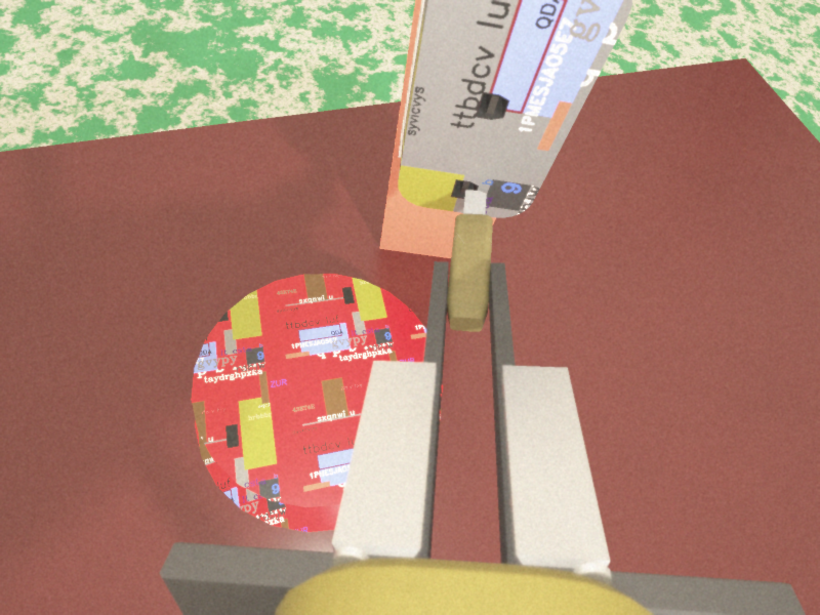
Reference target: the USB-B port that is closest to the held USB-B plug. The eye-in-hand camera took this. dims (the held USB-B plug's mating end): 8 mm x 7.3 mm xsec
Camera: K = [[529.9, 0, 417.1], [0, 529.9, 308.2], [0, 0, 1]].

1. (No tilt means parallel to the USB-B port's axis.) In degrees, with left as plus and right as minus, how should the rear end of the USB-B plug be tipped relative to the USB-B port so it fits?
-3°
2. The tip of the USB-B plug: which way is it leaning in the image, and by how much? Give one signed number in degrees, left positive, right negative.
-3°
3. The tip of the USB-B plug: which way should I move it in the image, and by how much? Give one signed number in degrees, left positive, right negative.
3°
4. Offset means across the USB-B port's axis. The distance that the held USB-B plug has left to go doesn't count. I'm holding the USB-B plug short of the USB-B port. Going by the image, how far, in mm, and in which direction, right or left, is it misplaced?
4 mm, right
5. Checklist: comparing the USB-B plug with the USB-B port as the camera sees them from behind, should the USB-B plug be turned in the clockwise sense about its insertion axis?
Yes
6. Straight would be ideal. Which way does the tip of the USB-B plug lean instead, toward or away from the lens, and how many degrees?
Away from the lens, 4°
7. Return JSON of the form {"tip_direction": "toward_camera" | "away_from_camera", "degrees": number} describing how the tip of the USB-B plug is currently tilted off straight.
{"tip_direction": "away_from_camera", "degrees": 4}
